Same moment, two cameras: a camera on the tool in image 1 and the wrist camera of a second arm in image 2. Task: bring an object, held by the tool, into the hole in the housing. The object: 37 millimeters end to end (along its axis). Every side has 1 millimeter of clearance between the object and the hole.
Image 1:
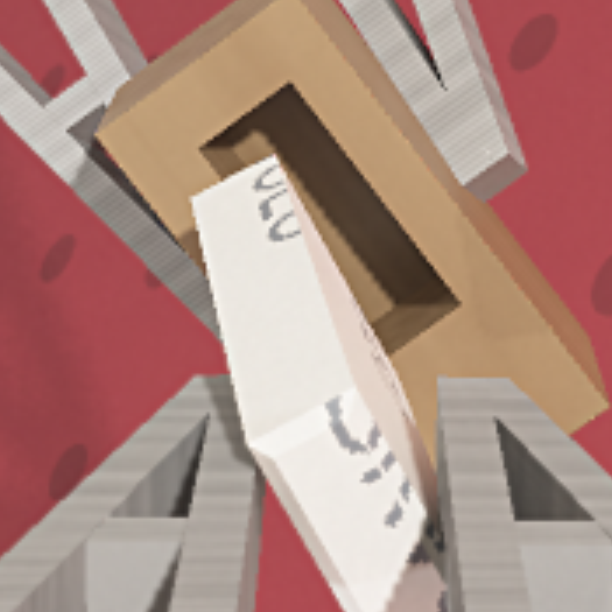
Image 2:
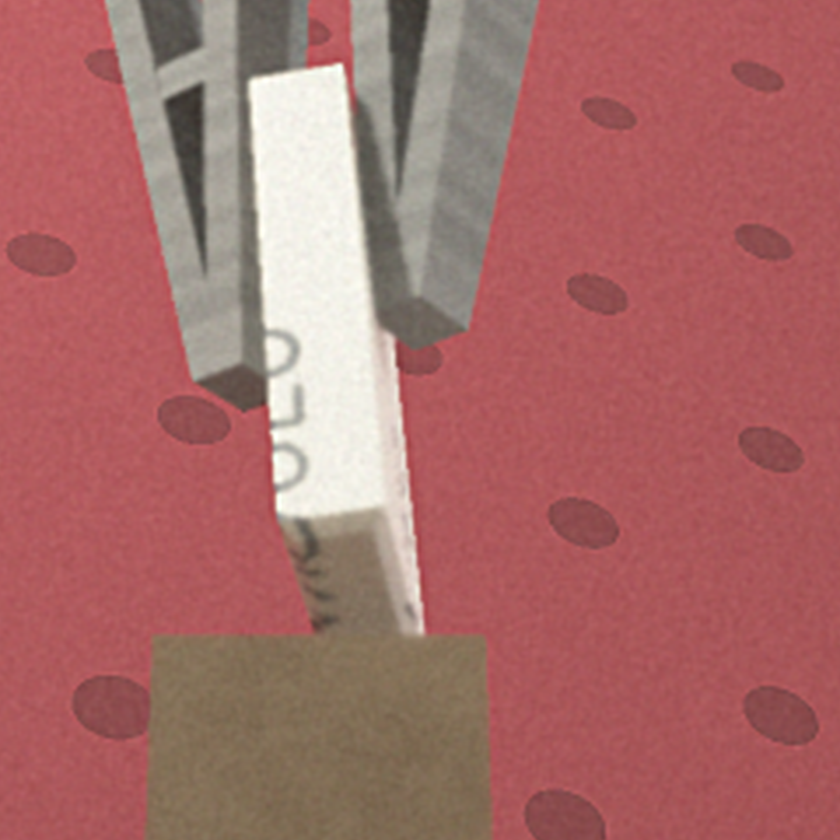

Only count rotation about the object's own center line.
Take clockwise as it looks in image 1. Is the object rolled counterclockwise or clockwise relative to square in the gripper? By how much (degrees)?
27° counterclockwise
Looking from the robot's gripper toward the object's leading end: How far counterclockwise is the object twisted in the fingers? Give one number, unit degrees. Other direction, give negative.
27
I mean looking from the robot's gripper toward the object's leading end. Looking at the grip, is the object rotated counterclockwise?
yes
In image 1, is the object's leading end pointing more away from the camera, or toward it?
away
